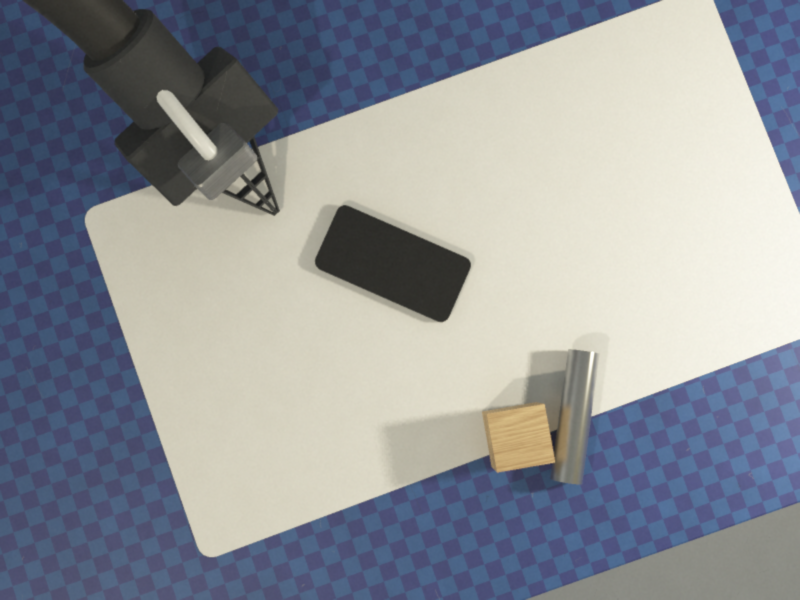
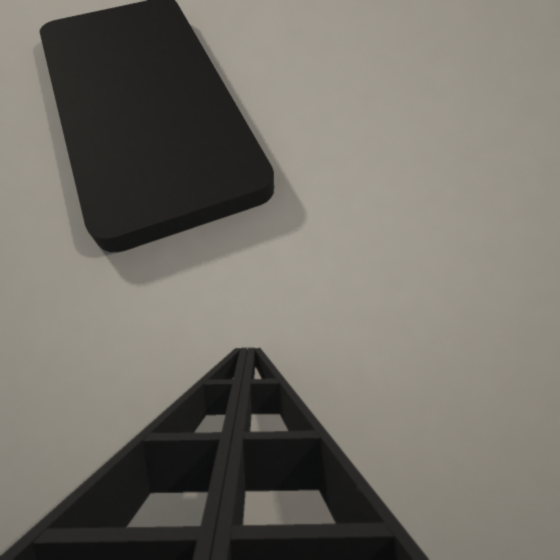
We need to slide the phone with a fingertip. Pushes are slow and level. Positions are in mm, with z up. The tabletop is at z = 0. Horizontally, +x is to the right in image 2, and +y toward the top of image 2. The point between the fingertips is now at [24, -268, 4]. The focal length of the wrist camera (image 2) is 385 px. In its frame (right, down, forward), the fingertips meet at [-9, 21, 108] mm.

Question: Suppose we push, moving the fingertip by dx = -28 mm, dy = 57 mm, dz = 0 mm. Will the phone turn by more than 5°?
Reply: No

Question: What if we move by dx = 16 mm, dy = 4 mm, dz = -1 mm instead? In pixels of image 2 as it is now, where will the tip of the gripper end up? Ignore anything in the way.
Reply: [303, 341]

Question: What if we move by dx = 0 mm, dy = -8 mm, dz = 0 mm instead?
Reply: [246, 383]

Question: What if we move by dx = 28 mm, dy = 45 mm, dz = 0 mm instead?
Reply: [337, 225]

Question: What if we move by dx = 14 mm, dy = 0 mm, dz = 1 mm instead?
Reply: [297, 355]

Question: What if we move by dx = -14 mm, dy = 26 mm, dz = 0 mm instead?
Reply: [207, 276]
